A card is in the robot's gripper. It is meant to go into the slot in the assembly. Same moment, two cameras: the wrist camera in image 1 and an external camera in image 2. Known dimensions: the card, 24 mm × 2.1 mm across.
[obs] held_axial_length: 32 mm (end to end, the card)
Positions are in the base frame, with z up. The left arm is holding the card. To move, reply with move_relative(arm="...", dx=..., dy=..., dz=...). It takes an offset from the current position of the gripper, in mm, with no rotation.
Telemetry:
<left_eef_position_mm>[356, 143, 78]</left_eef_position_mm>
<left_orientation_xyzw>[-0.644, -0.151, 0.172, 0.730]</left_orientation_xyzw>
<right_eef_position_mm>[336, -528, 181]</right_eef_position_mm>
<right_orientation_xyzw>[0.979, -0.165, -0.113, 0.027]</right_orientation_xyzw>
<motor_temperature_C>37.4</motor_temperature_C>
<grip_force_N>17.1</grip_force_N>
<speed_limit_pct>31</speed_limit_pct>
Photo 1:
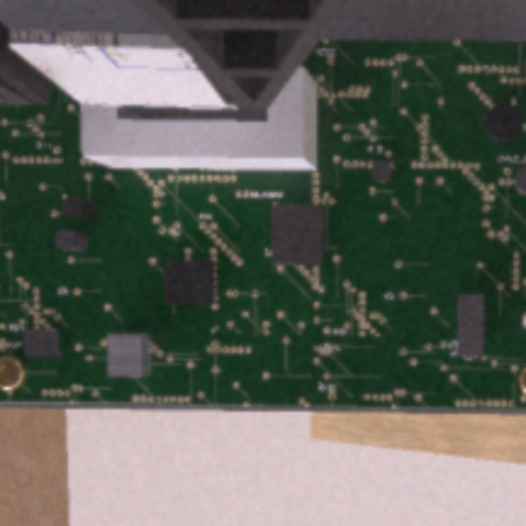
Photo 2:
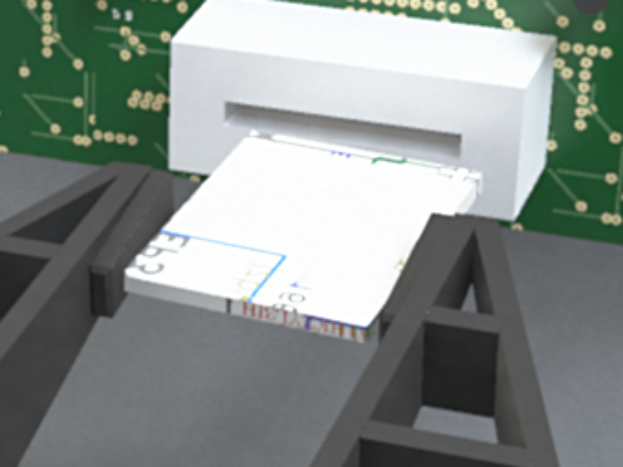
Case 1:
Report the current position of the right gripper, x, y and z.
[336, -528, 181]
